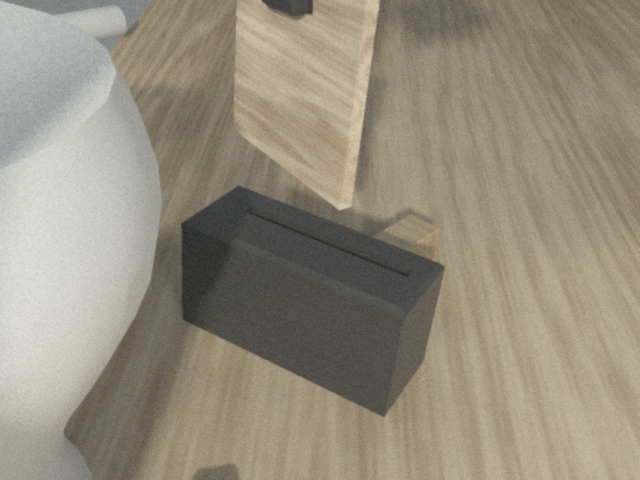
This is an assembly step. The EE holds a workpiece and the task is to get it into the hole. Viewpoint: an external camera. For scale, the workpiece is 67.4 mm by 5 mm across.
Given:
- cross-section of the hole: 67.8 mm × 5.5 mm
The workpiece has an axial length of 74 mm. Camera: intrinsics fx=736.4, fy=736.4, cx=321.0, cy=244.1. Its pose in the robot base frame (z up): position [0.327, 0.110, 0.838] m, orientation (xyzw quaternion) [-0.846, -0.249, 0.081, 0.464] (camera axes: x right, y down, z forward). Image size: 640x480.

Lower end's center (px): (287, 165)
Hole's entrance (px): (325, 239)
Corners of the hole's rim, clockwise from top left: (244, 211), (252, 205), (413, 269), (407, 277)
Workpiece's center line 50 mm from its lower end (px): (298, 27)
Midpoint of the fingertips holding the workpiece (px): (304, 6)
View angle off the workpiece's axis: 62°
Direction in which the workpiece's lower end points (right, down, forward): [-0.10, 0.83, 0.56]
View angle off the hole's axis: 57°
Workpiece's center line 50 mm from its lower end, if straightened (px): (298, 27)
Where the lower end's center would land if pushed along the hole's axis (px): (283, 216)

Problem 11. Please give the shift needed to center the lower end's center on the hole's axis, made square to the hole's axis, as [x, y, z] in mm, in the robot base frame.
[20.4, -3.6, 0.0]

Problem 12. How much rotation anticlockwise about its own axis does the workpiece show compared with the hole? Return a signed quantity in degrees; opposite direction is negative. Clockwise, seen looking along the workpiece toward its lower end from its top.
-23

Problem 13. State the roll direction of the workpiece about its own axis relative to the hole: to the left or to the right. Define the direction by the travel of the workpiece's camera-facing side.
Left

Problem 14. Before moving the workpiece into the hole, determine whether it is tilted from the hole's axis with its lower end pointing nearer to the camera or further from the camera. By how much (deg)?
0°

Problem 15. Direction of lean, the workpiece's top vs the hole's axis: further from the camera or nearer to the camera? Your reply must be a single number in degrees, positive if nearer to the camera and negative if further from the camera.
0

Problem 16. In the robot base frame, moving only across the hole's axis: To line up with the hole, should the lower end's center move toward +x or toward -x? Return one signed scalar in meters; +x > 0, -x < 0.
0.0204

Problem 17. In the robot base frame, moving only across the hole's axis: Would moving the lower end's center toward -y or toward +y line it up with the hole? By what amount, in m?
-y, 0.0036 m

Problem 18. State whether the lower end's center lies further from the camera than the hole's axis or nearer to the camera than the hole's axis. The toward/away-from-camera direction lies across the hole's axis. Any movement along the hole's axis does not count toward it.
Further
